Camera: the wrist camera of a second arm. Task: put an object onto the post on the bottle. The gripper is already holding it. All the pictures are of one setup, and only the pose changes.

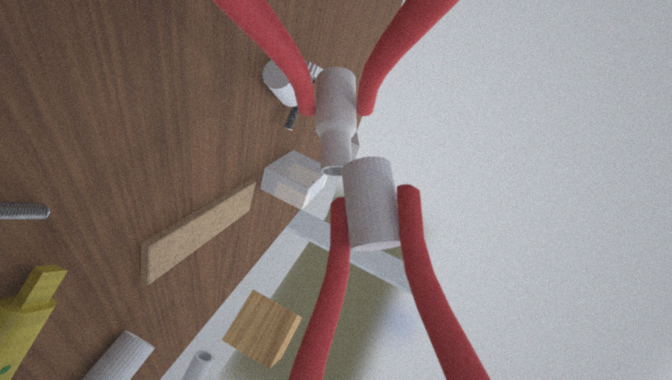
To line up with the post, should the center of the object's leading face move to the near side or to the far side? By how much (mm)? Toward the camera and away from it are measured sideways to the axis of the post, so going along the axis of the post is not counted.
8 mm to the far side

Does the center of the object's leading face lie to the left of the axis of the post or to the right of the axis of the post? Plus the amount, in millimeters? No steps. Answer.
12 mm right

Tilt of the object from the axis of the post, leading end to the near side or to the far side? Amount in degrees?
4 degrees to the far side
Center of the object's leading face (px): [365, 167]
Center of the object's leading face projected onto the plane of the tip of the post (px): [365, 164]
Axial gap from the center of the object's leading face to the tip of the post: 1 mm

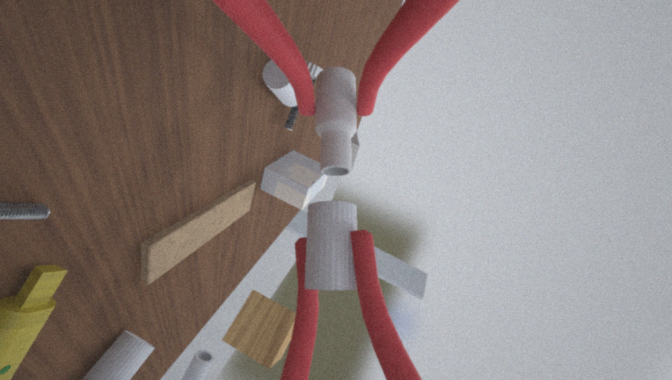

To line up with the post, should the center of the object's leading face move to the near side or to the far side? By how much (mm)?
3 mm to the far side

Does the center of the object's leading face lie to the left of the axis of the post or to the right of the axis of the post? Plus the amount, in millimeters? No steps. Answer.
1 mm left

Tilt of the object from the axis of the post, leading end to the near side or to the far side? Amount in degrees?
0 degrees
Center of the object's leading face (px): [332, 206]
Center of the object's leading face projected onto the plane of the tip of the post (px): [332, 169]
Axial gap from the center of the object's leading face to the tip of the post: 15 mm

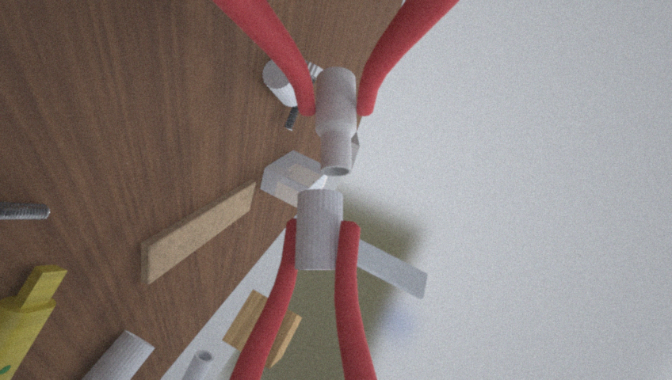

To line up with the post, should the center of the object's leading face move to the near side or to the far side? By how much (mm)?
5 mm to the near side

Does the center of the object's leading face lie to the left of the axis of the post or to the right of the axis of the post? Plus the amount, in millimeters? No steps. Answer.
6 mm left

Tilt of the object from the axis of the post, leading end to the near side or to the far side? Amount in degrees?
0 degrees
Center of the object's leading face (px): [320, 195]
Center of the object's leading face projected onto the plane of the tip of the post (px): [320, 175]
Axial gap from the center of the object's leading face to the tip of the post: 9 mm

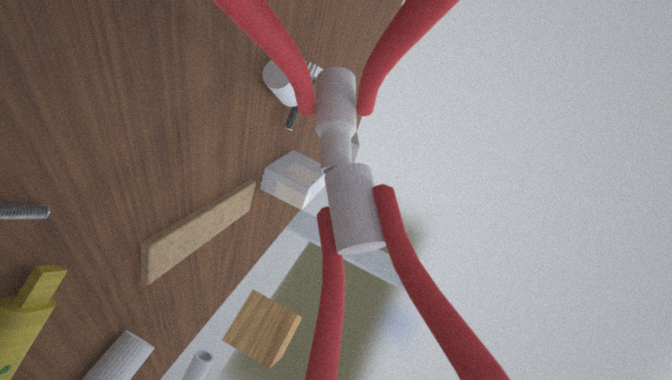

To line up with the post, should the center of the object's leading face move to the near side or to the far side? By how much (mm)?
3 mm to the far side

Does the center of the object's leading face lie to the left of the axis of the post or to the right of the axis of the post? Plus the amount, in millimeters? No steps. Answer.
5 mm right

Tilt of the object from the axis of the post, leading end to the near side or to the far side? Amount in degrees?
6 degrees to the far side
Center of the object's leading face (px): [347, 174]
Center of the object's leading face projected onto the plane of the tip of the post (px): [347, 169]
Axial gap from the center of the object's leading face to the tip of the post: 2 mm

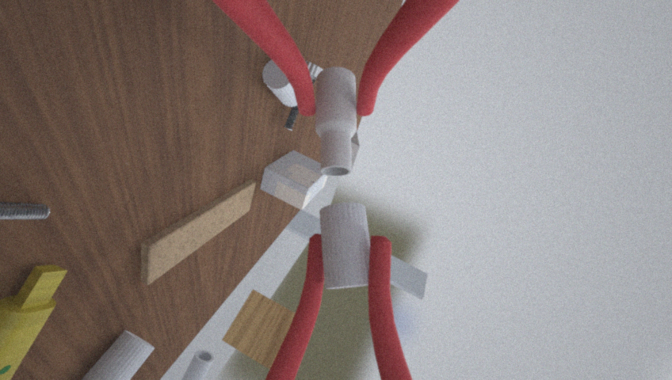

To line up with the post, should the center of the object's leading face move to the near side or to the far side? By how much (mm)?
4 mm to the near side

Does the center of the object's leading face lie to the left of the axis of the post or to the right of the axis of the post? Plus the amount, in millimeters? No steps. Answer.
3 mm right

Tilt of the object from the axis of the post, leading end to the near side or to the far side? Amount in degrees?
4 degrees to the far side
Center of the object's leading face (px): [342, 209]
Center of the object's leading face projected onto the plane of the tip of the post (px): [342, 175]
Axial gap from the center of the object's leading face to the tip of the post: 15 mm

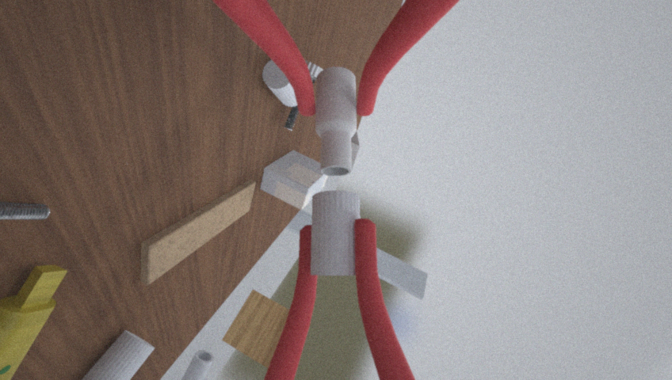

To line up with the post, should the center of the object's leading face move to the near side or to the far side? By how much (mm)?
0 mm

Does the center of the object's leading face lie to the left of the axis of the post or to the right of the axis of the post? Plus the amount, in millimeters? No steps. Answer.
0 mm

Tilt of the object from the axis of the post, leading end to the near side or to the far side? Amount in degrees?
0 degrees
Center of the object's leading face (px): [335, 196]
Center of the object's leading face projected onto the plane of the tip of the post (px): [335, 171]
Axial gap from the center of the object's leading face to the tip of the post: 11 mm

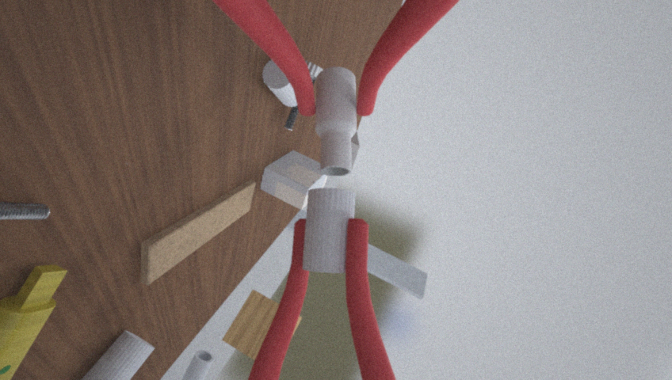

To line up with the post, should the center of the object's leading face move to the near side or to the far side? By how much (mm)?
1 mm to the far side

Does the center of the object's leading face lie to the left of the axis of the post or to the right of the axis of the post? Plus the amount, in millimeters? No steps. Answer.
2 mm left

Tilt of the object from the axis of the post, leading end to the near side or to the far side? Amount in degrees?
6 degrees to the near side
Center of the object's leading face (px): [331, 192]
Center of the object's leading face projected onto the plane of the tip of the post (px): [331, 171]
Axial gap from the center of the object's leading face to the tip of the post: 9 mm
